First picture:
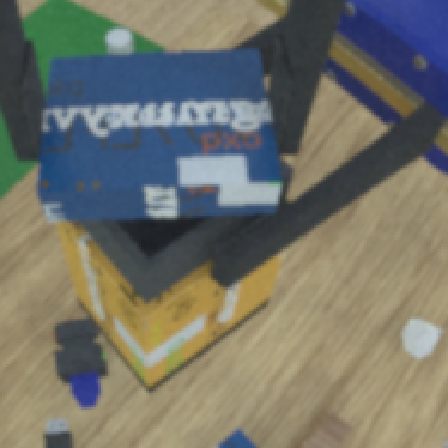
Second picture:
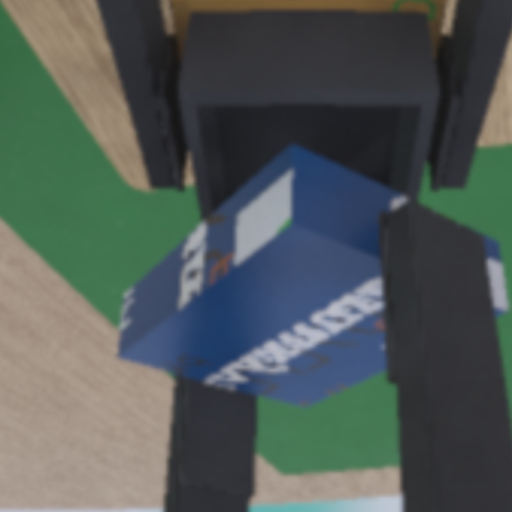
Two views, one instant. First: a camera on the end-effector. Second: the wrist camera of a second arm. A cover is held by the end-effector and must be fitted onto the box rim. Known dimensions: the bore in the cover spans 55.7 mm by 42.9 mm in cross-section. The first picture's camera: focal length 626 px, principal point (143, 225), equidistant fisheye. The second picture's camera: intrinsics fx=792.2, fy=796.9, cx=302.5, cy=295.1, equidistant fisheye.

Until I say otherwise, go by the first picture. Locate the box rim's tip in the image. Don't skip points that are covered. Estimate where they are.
(176, 169)
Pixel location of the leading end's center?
(158, 147)
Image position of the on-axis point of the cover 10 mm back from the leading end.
(157, 123)
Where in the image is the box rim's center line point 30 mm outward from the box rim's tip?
(178, 98)
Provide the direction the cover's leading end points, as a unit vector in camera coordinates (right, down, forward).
[0.06, 0.51, 0.86]
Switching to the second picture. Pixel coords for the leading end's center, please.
(300, 267)
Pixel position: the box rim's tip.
(308, 193)
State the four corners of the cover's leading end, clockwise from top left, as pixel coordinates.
(124, 292), (292, 142), (498, 240), (305, 348)
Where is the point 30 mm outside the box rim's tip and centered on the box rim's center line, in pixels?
(308, 337)
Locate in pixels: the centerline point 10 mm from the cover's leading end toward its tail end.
(300, 316)
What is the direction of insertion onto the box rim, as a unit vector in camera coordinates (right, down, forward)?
[0.00, -0.87, 0.50]
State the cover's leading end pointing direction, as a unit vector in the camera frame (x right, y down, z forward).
[0.00, -0.88, 0.47]
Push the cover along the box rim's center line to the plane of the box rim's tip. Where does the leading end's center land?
(300, 210)
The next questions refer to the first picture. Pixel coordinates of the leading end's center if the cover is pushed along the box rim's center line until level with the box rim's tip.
(159, 175)
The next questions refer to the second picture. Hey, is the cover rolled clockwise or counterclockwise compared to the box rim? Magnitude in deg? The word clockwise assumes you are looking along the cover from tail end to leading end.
Clockwise, 36 deg
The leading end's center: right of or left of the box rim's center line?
Left
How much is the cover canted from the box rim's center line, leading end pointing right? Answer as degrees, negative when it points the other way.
0
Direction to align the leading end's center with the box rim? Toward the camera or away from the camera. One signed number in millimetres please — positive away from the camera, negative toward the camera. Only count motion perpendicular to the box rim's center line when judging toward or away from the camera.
-5
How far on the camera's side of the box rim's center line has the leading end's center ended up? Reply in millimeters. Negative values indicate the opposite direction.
-5
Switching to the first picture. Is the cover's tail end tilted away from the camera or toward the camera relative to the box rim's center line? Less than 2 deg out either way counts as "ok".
ok
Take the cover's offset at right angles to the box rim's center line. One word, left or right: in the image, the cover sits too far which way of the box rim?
left
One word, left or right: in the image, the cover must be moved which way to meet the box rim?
right
